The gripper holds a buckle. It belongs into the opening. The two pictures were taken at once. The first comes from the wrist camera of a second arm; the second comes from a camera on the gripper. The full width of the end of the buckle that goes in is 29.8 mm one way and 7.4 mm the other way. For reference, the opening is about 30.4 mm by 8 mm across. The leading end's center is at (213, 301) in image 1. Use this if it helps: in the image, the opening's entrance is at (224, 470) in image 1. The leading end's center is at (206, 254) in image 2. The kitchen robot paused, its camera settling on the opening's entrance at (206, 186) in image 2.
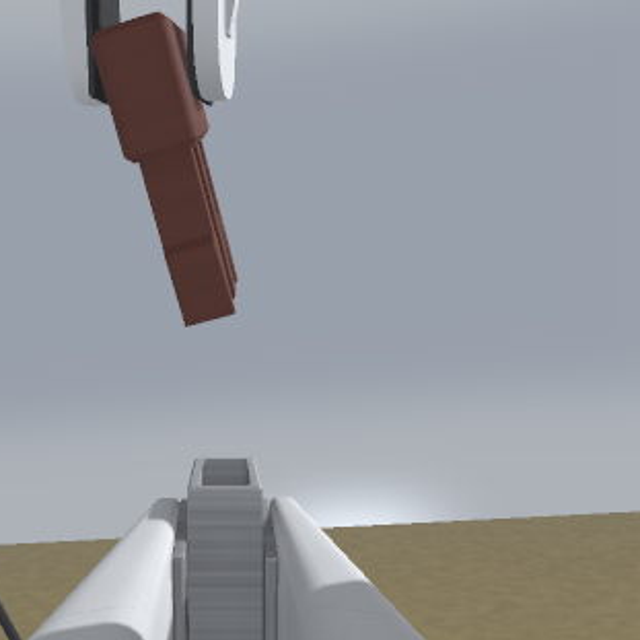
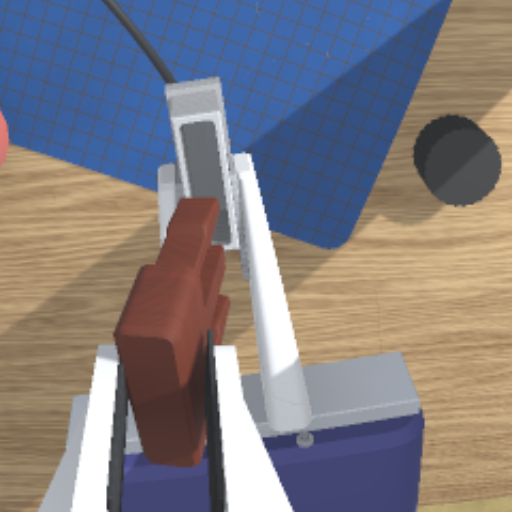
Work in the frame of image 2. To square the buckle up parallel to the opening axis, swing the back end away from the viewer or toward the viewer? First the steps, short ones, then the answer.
Leading end at (206, 254)
30 mm back along its center line: (172, 365)
If it were straight, that would be at (211, 330)
The difference has a component of 37.3 px away from the viewer
At about 5.22 px/mm, that's 37.3 / 5.22 = 7.1 mm
Its back end leans asin(7.1 / 30) = 14° that way, so its leading end points toward the viewer
Final answer: Toward
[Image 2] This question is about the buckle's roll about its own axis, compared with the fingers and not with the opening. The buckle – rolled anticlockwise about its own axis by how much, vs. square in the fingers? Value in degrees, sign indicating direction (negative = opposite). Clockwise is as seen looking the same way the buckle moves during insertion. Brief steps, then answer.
Across its leading end, its midline runs from (188, 253) to (224, 255)
Square in the fingers, that would run from (187, 251) to (224, 257)
So it's rolled about 8° anticlockwise
Final answer: 8
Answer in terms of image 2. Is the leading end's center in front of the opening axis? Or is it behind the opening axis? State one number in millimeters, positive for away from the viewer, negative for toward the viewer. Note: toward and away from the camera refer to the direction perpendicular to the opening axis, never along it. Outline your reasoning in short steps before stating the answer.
Image 2: leading end at (206, 254), opening at (206, 186)
Image 1: leading end at (213, 301), opening at (224, 470)
Let g be the gap along the axis, d the offset away from image 2's camera, and s the offset to the right in image 2
s ≈ -1.2 mm
In image 2 it looks 13.2 mm out along the axis: 0.33 g + 0.95 d + 0.01 s = 13.2
In image 1 it looks 26.3 mm out along the axis: 0.99 g - 0.14 d - 0.01 s = 26.3
Solving: g = 27.2 mm, d = 4.5 mm
Final answer: 4.5
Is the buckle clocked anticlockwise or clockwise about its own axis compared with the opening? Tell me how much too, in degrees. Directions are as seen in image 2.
Clockwise, 3°
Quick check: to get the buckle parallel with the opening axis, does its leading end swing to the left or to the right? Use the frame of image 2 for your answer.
Left
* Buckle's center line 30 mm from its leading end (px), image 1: (158, 98)
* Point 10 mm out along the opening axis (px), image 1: (224, 410)
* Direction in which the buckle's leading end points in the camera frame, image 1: [0.27, 0.89, 0.36]
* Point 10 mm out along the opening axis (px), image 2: (207, 201)
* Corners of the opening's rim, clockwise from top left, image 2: (178, 124), (214, 119), (232, 244), (199, 249)
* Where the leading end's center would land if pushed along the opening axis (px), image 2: (202, 205)
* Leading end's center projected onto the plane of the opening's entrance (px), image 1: (215, 475)
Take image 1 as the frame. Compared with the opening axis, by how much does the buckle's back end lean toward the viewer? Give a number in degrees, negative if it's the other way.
13
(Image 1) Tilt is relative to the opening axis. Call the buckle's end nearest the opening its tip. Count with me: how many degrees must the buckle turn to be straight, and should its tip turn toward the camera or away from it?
13 degrees, toward the camera.
